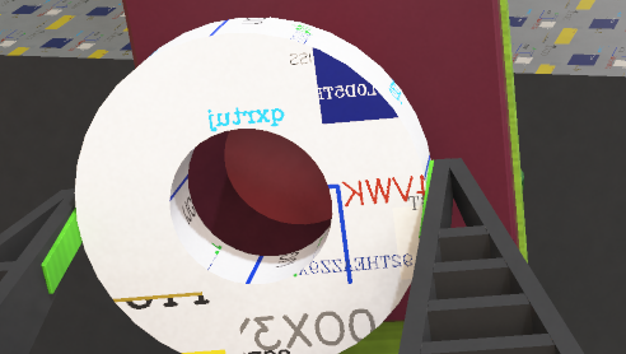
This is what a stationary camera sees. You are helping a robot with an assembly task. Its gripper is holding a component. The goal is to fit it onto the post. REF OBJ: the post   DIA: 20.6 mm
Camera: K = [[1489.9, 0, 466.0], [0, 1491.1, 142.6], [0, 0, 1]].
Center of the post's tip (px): (296, 160)
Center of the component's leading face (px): (265, 183)
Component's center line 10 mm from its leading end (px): (251, 206)
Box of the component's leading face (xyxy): [98, 17, 433, 339]
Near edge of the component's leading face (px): (319, 28)
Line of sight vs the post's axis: 27°
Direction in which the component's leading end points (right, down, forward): [0.04, -0.27, 0.96]
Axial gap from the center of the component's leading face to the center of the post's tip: 10 mm
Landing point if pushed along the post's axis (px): (276, 152)
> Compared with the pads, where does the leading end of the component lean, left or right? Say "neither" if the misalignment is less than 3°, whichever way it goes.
neither
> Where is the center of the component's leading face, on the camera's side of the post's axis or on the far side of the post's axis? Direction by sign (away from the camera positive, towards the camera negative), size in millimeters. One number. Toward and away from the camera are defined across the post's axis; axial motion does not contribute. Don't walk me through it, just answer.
0
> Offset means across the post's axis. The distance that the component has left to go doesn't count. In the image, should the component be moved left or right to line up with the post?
Right
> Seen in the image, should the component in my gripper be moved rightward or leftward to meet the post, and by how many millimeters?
Rightward, 3 mm
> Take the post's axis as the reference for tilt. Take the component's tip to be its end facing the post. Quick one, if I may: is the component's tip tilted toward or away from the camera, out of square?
Away
